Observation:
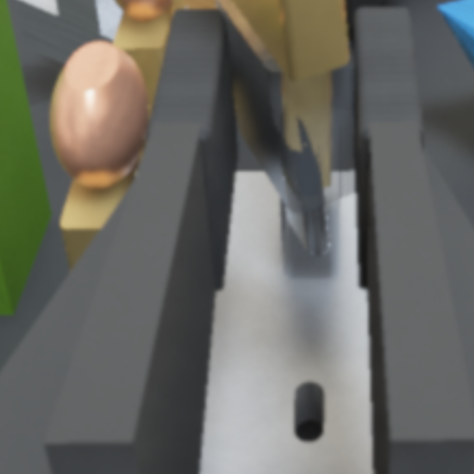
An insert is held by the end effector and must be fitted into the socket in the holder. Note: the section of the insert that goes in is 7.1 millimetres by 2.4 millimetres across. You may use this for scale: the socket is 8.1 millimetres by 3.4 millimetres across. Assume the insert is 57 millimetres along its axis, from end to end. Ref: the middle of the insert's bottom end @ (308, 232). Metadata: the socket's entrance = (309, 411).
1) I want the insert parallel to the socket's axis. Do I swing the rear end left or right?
right

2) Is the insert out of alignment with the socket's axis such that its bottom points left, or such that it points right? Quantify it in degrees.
4 deg right

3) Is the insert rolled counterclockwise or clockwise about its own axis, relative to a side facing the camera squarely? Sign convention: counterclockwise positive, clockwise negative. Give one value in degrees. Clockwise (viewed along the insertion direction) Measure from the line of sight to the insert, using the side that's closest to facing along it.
+19

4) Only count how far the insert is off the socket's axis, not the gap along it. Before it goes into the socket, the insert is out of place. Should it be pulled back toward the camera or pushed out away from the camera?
Pulled back

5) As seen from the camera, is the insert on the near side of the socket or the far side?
far

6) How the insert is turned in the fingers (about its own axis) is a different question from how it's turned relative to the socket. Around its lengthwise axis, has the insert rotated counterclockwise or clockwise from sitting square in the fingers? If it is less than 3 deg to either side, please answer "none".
counterclockwise

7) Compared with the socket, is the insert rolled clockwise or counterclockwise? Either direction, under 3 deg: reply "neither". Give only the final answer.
counterclockwise

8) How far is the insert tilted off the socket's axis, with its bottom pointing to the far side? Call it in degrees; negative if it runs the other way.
+4

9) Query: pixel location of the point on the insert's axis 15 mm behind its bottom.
(293, 123)

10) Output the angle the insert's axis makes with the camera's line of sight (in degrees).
43

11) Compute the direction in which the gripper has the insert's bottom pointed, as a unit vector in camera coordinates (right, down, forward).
[0.08, 0.77, 0.63]

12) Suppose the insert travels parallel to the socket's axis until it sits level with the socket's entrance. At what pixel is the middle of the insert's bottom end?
(312, 375)

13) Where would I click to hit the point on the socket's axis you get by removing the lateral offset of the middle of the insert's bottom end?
(305, 268)
